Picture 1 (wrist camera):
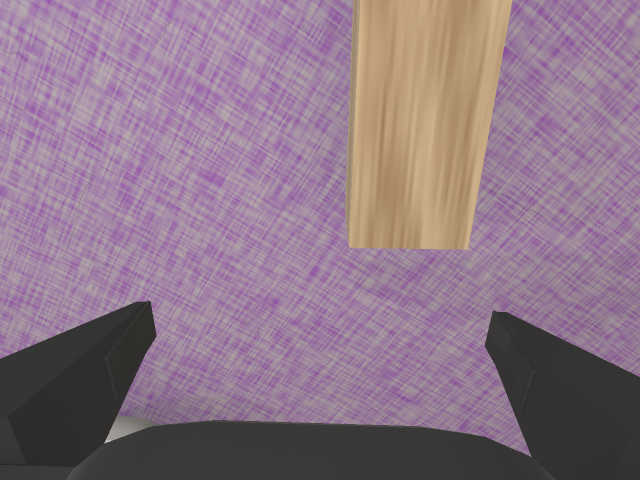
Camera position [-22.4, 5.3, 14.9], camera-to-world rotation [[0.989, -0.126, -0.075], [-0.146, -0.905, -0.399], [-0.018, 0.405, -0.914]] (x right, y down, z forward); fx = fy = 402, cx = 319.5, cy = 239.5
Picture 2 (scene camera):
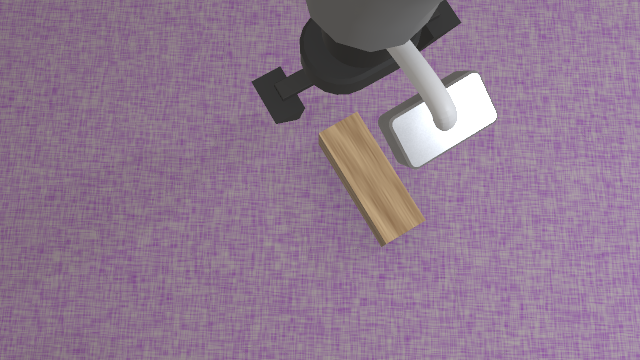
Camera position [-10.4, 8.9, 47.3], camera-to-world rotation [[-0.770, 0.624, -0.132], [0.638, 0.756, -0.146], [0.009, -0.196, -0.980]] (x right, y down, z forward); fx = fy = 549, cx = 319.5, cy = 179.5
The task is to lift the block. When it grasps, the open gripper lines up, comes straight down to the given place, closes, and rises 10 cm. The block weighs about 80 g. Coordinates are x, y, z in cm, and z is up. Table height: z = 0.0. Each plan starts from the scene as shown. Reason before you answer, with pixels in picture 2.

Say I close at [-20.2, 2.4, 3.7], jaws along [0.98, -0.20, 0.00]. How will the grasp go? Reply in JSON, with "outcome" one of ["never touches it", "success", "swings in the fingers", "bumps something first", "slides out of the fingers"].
Open fingertips: [298, 179] and [413, 120]
Their height above the table: 3.7 cm
Way in: clear.
Between the pads: nothing. They close 0.4 cm short of it.
Answer: {"outcome": "never touches it"}

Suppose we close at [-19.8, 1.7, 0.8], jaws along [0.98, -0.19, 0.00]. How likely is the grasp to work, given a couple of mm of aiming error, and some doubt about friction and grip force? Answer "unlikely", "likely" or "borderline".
Open fingertips: [291, 183] and [398, 126]
Their height above the table: 0.8 cm
Way in: clear.
The fingers overlap it by 2.6 cm from their tips.
Width at the pads: 3.8 cm
Once gripped, the pads press on it about 5° from head-on.
Weight: about 80 g
Center of mass: [369, 180], 3.1 cm horizontally from the middle of where it's gripped
The pads can hold that.
Answer: likely

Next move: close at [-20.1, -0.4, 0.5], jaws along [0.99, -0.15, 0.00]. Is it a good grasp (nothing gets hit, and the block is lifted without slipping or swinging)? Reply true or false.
Open fingertips: [280, 166] and [384, 106]
Their height above the table: 0.5 cm
Way in: clear.
The fingers overlap it by 2.8 cm from their tips.
Width at the pads: 3.7 cm
Once gripped, the pads press on it head-on.
Weight: about 80 g
Center of mass: [369, 180], 5.1 cm horizontally from the middle of where it's gripped
The pads can hold that.
Answer: true

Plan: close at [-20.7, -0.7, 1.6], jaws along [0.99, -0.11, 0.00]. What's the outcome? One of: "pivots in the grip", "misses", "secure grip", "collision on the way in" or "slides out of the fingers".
Open fingertips: [283, 158] and [386, 93]
Their height above the table: 1.6 cm
Way in: clear.
The fingers overlap it by 1.7 cm from their tips.
Width at the pads: 3.7 cm
Once gripped, the pads press on it head-on.
Weight: about 80 g
Center of mass: [369, 180], 5.2 cm horizontally from the middle of where it's gripped
The pads can hold that.
Answer: secure grip
